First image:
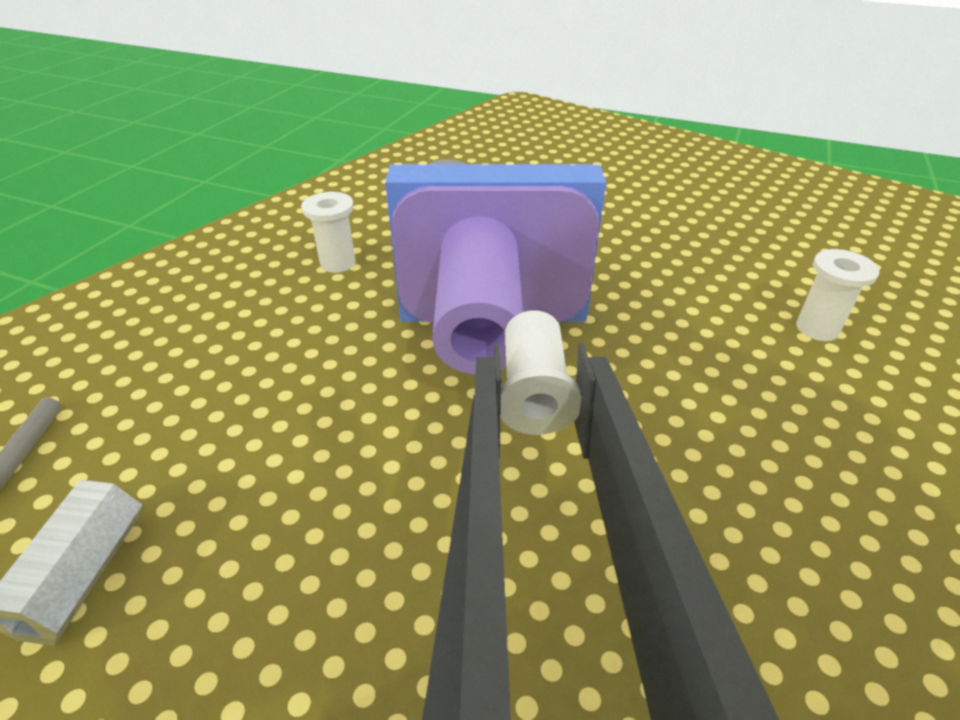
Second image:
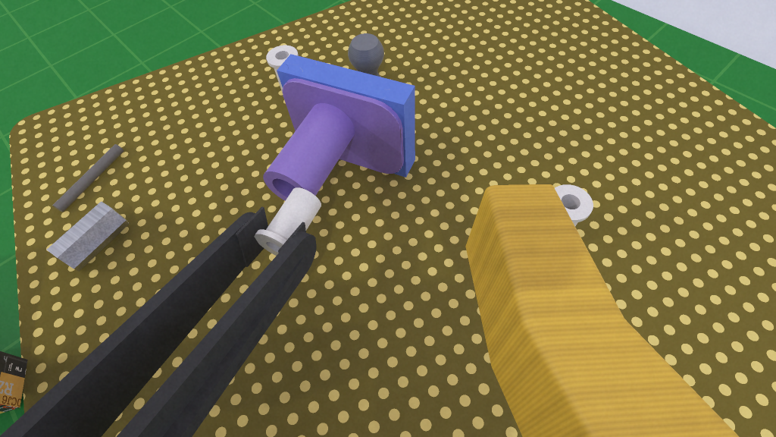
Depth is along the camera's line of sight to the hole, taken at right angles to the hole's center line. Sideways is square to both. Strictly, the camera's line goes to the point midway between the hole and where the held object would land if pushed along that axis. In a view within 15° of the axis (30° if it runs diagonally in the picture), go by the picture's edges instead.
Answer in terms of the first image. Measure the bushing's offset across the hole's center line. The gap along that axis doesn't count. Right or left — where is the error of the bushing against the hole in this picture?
Right

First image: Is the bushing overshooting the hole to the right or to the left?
right

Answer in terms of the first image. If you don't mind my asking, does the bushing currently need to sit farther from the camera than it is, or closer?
farther

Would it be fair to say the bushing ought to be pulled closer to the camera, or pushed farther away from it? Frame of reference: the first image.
pushed

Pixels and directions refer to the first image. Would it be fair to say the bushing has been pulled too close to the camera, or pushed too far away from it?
pulled
